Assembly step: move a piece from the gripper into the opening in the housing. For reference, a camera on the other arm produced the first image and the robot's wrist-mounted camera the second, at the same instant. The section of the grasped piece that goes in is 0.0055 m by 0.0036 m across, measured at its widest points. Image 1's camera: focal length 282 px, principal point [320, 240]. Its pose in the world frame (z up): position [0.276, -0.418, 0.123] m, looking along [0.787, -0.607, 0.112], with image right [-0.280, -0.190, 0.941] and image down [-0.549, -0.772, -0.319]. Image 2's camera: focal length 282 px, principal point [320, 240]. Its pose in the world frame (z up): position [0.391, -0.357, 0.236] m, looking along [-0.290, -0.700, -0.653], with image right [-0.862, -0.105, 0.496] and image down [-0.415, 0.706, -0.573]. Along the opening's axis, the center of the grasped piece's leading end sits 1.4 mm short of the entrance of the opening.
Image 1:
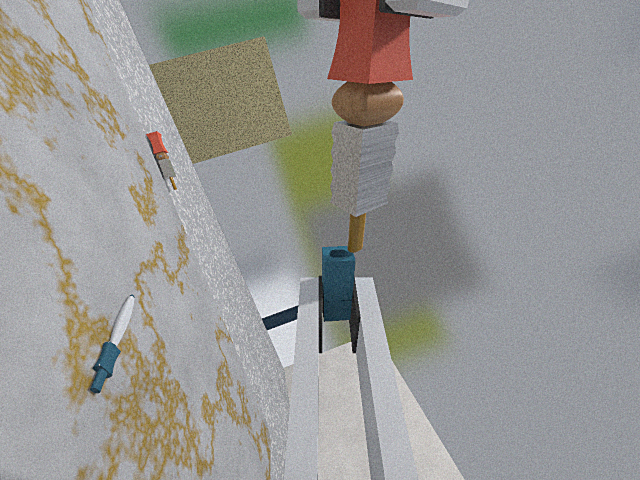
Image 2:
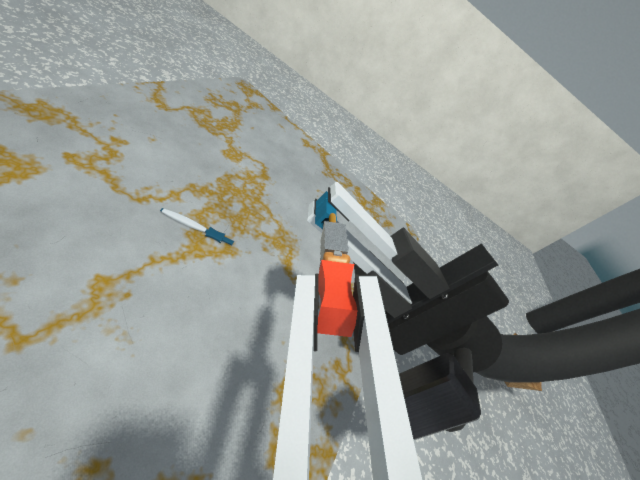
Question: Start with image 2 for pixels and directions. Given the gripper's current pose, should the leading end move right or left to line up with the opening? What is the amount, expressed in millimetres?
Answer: 4 mm left
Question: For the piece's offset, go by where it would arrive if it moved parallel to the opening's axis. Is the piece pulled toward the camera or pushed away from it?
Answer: pulled
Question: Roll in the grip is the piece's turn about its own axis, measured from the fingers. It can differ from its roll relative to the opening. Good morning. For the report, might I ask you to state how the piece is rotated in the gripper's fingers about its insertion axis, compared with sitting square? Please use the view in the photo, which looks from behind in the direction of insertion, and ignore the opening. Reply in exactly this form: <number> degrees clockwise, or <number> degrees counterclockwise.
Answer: 8 degrees clockwise
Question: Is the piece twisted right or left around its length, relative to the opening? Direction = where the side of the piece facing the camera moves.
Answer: Left
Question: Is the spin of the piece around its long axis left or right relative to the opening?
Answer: Left
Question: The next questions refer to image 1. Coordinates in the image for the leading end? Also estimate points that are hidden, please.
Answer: [355, 248]
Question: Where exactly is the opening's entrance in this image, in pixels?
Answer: [338, 253]
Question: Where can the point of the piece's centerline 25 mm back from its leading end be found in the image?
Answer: [361, 176]
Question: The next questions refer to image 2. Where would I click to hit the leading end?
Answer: [332, 217]
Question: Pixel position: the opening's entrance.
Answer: [325, 222]
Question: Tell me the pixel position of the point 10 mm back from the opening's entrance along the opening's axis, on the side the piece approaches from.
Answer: [325, 231]
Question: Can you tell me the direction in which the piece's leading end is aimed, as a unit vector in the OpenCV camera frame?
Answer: [0.01, -0.57, 0.82]
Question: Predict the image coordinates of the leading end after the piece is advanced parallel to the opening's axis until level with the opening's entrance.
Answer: [332, 215]
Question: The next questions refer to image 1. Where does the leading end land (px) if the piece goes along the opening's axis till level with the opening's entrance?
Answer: [354, 252]
